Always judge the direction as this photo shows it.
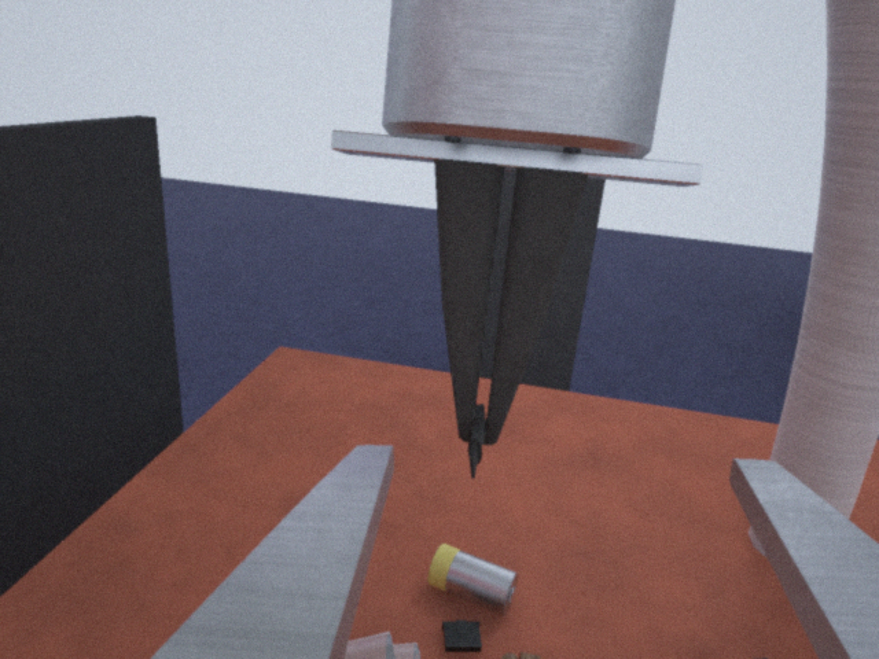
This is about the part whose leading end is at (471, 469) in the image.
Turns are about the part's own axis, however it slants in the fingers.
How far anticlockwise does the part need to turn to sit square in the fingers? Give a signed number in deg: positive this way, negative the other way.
-12
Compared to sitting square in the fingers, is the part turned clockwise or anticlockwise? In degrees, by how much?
Anticlockwise, 12°
